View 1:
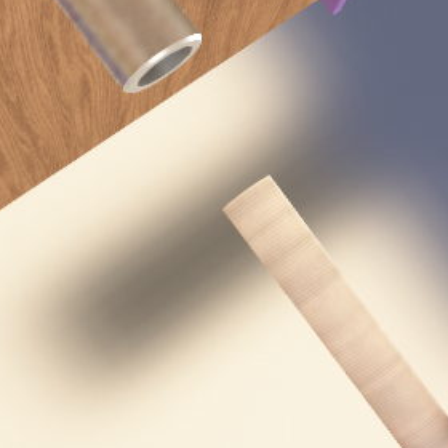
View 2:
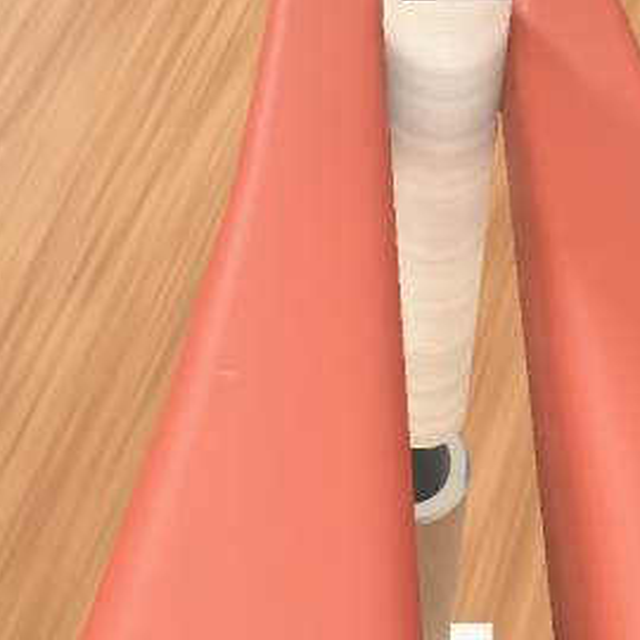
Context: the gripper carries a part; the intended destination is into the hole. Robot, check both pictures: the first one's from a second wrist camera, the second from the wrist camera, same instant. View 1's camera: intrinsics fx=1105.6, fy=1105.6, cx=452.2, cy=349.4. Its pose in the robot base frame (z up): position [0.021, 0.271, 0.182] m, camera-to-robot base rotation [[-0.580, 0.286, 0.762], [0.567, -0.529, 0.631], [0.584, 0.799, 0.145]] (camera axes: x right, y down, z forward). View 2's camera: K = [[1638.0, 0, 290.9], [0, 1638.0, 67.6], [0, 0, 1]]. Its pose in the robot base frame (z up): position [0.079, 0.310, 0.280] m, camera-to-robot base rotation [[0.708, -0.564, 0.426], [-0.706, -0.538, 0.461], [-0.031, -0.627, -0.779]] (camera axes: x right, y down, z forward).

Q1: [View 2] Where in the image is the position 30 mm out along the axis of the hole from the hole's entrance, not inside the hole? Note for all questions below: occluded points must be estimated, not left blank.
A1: x=415, y=263
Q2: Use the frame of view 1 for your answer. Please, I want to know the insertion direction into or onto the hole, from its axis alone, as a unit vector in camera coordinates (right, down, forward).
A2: [-0.58, -0.80, -0.14]
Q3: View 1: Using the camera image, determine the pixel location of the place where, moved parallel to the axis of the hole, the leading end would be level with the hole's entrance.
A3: x=152, y=66
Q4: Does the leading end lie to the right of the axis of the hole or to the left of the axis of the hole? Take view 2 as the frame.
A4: Right
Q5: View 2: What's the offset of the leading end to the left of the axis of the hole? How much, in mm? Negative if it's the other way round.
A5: -0.9
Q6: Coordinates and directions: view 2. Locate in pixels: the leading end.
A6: x=420, y=406
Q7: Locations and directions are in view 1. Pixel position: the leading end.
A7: x=246, y=192
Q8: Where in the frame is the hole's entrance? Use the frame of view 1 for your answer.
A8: x=165, y=66
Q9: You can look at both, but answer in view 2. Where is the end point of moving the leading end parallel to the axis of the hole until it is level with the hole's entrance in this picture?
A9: x=414, y=503
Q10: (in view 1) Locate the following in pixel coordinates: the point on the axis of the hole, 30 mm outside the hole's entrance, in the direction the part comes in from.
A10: x=326, y=284
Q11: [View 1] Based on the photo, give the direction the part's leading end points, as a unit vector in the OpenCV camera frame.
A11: [-0.58, -0.80, -0.14]
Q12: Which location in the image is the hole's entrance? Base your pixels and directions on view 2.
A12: x=405, y=461
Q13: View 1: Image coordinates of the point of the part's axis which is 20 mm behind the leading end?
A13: x=354, y=337
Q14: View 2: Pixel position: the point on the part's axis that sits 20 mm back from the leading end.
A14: x=430, y=256
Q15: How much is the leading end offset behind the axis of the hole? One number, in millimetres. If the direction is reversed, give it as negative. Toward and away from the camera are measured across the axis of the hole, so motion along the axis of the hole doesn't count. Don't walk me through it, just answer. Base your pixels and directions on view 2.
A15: -3.6
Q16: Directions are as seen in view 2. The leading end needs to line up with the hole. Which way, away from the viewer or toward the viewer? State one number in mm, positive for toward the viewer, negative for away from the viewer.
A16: -3.6
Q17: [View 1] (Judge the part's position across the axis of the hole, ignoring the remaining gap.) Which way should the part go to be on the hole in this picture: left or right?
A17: right
